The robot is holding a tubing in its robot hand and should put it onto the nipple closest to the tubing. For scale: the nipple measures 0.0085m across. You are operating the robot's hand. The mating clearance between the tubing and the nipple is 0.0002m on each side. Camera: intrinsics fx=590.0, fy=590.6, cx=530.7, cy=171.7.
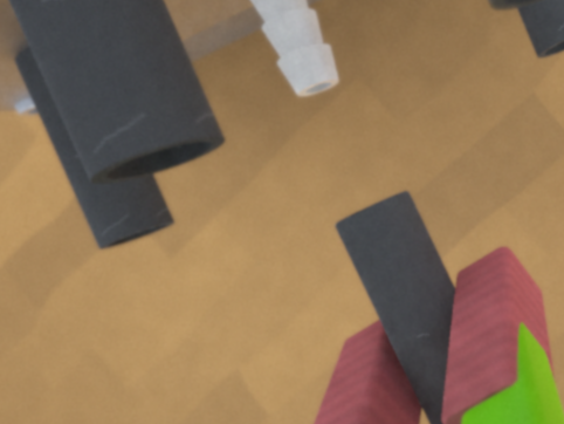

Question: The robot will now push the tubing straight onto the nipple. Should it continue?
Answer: Not yet. Swing the tubing's tail end 2° to the left, pivoting on its leading end. Shift the tubing 10.5 mm away from the viewer. Then push it straight on.
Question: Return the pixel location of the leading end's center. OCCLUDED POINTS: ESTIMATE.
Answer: (371, 206)
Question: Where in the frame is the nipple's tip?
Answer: (318, 87)
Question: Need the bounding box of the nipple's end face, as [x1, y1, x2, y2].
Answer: [297, 79, 338, 96]
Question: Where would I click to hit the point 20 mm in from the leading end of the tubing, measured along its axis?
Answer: (432, 333)
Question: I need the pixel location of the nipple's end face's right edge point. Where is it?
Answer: (338, 80)
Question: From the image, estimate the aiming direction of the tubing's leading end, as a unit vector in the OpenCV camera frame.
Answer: [-0.43, -0.90, -0.01]
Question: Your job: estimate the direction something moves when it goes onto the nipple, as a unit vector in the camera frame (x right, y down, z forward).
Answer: [-0.39, -0.92, -0.03]
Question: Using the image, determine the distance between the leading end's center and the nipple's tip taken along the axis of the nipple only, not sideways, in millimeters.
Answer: 20.8 mm
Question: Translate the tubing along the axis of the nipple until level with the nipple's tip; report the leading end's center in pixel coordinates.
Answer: (313, 71)
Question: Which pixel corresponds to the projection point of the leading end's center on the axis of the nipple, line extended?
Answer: (370, 208)
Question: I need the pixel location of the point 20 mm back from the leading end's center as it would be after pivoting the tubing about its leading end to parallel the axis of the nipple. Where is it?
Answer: (427, 334)
